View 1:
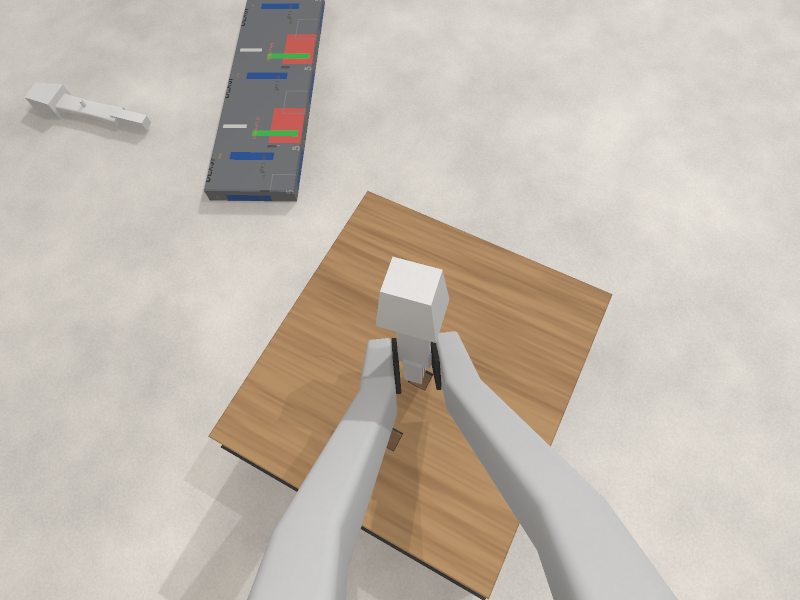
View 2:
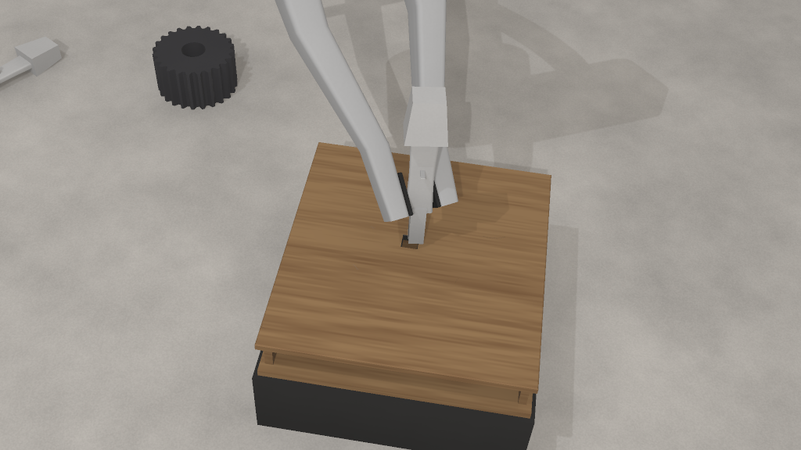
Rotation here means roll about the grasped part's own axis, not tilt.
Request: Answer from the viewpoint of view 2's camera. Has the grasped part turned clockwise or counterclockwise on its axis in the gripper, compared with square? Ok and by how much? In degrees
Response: clockwise, 23°

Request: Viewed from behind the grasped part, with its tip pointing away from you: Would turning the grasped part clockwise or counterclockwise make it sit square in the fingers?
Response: counterclockwise

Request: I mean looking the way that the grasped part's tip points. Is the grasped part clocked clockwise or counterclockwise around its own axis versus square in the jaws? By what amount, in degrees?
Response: clockwise, 23°

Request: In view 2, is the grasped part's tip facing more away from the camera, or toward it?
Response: away
